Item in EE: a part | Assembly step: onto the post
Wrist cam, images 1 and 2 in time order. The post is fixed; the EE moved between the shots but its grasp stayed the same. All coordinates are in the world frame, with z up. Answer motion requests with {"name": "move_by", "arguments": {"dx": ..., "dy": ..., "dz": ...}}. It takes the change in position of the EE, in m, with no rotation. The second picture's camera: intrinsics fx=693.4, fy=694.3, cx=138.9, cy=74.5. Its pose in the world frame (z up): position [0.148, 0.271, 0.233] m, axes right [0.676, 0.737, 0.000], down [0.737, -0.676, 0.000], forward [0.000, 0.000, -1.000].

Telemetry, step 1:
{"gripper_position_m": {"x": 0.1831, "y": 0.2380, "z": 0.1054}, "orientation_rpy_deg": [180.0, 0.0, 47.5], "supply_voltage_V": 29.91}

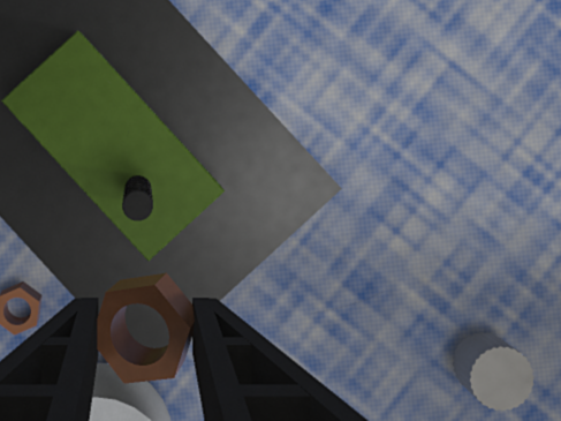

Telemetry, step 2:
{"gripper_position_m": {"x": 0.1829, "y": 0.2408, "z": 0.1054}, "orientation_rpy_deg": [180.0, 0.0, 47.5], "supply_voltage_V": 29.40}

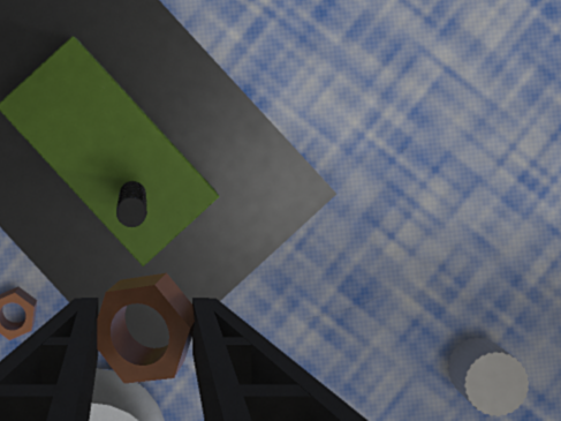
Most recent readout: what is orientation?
[180.0, 0.0, 47.5]
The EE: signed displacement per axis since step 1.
{"x": -0.0002, "y": 0.0028, "z": 0.0000}
